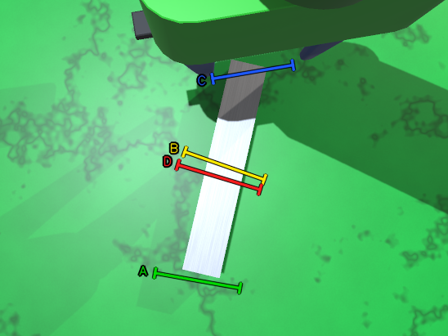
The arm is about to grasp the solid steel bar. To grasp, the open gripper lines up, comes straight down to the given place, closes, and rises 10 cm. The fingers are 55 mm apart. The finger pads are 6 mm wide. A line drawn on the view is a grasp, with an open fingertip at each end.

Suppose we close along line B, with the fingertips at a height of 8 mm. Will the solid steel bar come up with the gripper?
Yes
